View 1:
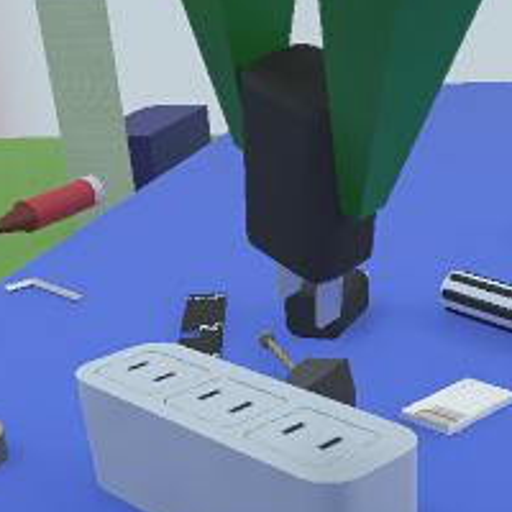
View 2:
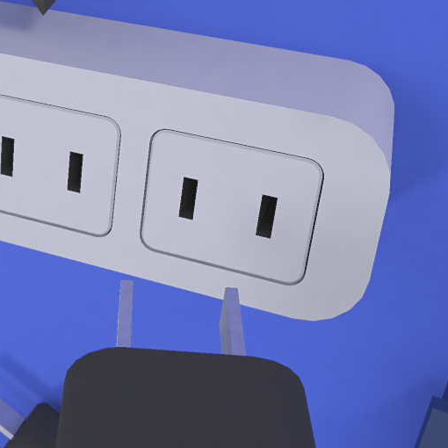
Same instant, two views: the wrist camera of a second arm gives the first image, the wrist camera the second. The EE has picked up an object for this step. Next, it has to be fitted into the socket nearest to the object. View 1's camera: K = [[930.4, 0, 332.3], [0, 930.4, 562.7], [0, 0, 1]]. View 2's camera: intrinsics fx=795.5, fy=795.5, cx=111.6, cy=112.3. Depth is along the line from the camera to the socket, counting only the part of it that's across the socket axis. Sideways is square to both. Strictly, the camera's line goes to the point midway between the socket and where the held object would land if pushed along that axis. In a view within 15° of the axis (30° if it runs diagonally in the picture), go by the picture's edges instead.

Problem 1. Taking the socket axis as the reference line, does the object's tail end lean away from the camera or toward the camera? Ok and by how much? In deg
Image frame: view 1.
Toward, 20°
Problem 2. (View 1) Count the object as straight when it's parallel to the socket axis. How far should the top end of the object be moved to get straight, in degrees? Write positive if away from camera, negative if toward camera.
+20°
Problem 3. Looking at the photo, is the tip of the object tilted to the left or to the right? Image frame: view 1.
To the left.
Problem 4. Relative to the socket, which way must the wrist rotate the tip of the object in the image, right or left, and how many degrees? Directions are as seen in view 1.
Right, 4 degrees
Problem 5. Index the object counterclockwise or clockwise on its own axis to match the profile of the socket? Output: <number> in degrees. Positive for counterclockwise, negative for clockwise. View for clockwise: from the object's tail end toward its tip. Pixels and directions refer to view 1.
0
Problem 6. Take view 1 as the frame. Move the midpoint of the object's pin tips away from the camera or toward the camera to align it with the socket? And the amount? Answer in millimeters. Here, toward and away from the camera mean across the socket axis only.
Toward, 0.7 mm
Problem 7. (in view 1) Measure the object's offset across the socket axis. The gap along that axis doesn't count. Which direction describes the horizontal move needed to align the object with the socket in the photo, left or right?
Left
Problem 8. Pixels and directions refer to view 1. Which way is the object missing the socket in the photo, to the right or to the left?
It's missing it to the right.
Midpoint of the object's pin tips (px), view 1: [307, 308]
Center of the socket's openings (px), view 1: [311, 435]
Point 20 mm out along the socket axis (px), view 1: [306, 356]
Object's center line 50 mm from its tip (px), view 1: [313, 83]
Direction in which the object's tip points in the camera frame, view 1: [-0.04, 0.59, 0.81]
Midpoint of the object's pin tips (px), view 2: [176, 300]
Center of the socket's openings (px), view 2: [226, 207]
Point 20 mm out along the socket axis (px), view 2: [196, 266]
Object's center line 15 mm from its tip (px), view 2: [179, 400]
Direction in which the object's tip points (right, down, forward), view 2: [0.05, -0.51, 0.86]
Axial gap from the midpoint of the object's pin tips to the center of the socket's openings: 31.0 mm
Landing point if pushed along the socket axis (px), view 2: [228, 201]
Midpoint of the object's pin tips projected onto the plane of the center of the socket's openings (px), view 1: [315, 434]
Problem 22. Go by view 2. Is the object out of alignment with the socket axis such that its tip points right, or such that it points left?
Left
